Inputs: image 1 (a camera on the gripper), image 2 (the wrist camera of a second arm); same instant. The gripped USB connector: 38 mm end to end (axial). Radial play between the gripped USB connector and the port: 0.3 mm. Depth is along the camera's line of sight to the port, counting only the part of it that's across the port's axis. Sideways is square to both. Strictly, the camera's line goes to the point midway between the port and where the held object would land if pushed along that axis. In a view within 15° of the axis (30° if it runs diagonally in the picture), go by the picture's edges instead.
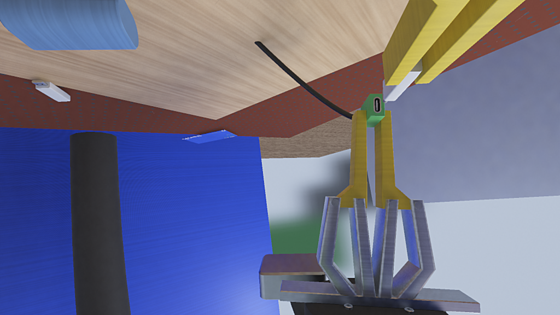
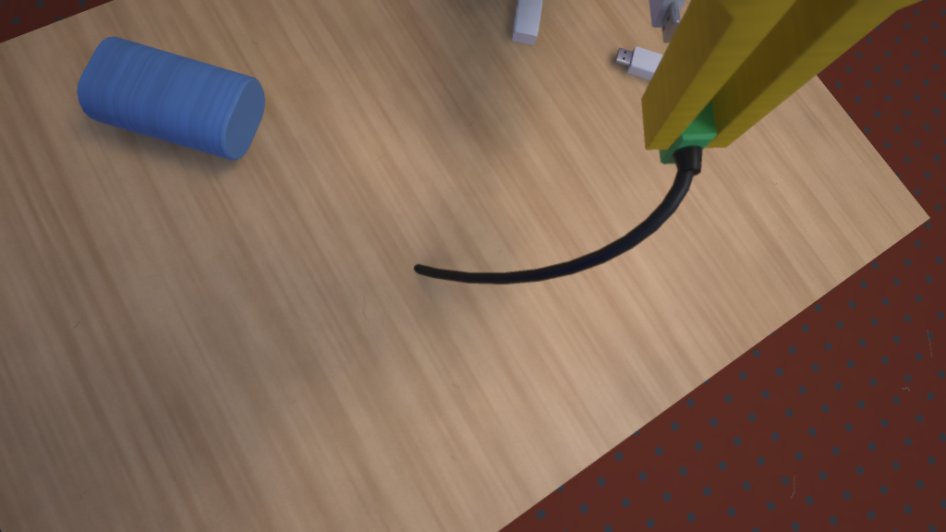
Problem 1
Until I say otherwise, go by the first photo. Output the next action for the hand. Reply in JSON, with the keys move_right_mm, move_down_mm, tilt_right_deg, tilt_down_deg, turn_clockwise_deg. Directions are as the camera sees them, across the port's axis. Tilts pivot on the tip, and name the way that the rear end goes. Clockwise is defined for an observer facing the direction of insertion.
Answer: {"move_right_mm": 0.0, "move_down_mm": -0.2, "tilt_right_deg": 0, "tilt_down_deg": 0, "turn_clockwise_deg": 0}
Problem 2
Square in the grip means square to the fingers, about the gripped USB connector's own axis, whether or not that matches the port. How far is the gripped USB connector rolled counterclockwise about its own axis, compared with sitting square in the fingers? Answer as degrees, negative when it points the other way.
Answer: -3
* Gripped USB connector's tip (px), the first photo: (384, 96)
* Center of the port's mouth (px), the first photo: (377, 104)
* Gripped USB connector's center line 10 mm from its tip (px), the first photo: (390, 88)
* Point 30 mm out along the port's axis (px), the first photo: (395, 82)
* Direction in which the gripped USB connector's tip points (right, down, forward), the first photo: [0.08, 0.17, 0.98]
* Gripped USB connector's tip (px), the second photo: (671, 33)
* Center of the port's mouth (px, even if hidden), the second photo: (676, 74)
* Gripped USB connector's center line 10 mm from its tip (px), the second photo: (668, 4)
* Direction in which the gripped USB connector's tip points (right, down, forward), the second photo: [0.00, 0.97, -0.25]
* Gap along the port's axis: 13.5 mm
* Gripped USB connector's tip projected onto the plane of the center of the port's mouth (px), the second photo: (677, 73)
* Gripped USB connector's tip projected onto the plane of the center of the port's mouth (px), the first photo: (377, 105)
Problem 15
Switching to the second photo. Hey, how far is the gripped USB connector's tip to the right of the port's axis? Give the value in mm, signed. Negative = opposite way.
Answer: 0.1
